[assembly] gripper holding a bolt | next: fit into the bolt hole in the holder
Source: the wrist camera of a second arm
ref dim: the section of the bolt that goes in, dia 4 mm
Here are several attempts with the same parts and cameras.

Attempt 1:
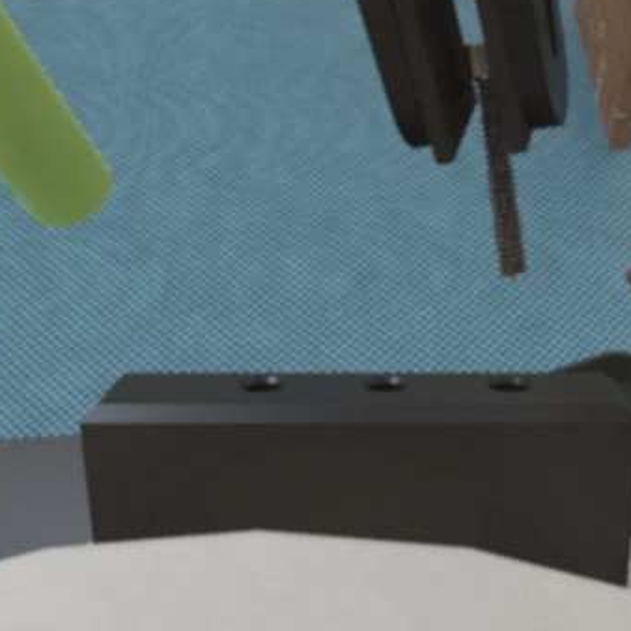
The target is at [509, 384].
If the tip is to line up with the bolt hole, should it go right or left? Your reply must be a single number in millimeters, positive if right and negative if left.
0.0

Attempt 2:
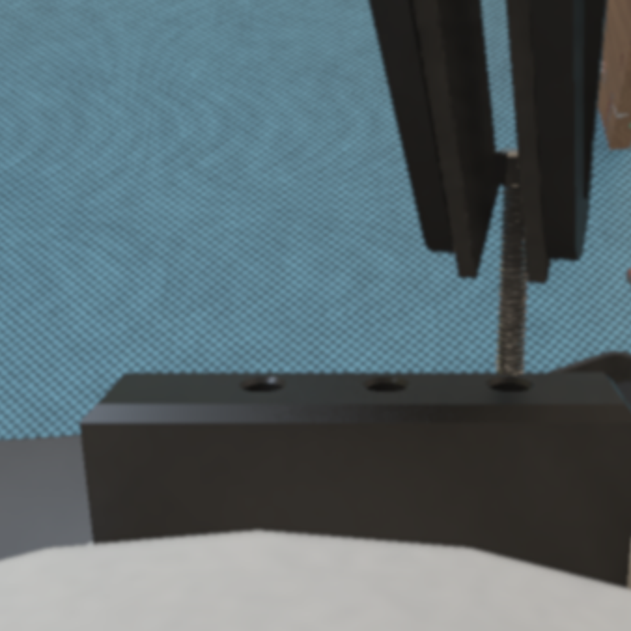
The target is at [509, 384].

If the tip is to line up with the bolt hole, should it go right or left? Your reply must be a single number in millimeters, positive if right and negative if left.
0.0

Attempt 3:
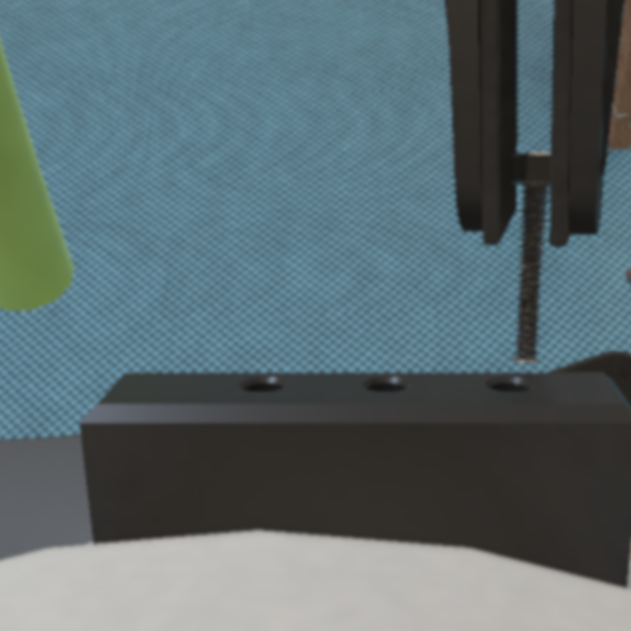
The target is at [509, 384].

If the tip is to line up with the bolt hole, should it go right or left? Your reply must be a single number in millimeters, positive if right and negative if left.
-2.1

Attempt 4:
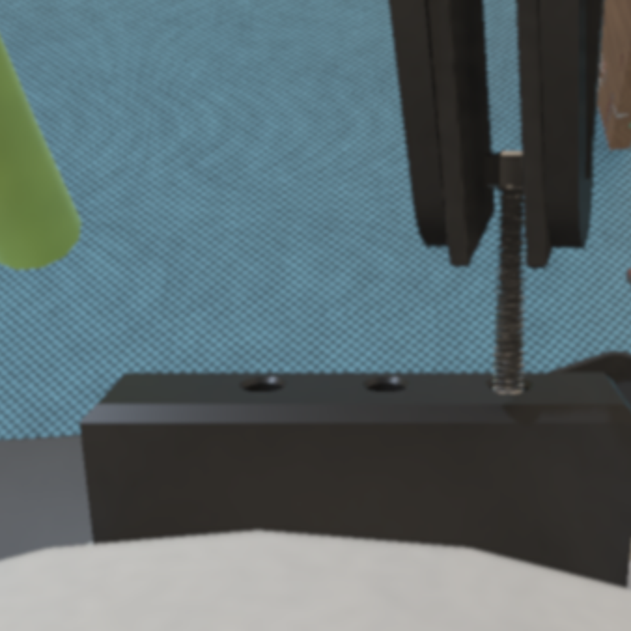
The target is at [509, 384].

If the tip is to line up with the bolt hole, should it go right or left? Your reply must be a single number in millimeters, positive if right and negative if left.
0.1
